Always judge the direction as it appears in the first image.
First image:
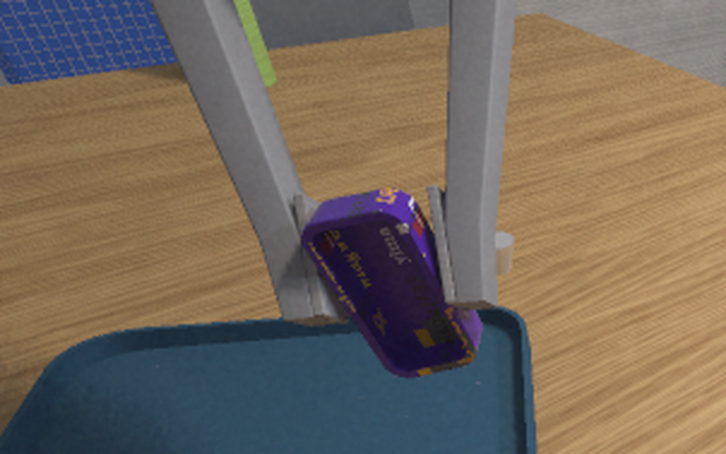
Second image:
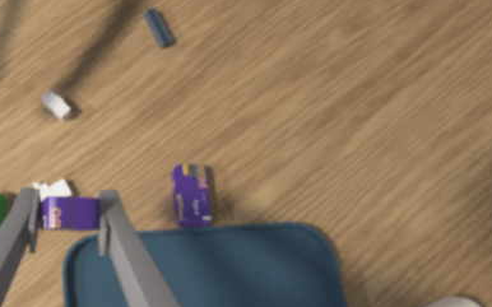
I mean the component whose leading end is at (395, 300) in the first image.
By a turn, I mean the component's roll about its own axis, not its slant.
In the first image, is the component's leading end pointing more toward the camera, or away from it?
Toward
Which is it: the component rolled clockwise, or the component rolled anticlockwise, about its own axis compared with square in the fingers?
Anticlockwise
